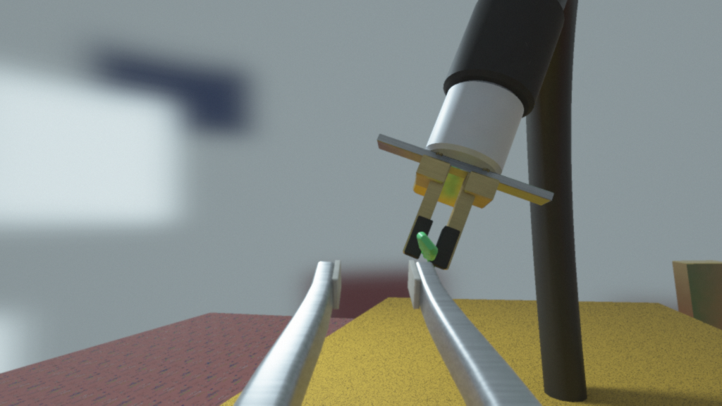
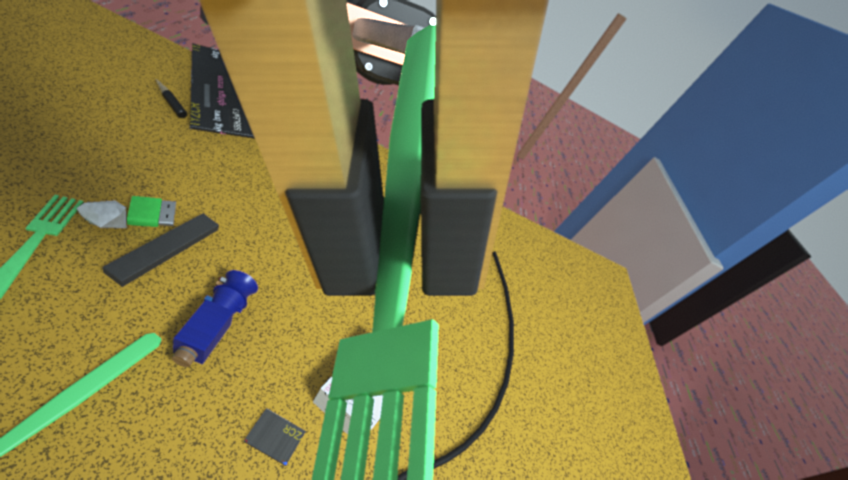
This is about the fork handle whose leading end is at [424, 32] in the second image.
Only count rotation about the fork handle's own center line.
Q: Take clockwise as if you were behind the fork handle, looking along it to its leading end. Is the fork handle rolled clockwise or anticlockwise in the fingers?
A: Anticlockwise
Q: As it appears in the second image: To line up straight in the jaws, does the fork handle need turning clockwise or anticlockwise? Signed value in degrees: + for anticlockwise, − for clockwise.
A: -30.0
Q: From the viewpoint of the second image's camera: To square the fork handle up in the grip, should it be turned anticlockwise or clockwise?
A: Clockwise
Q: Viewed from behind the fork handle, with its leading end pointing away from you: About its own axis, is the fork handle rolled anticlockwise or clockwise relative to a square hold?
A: Anticlockwise
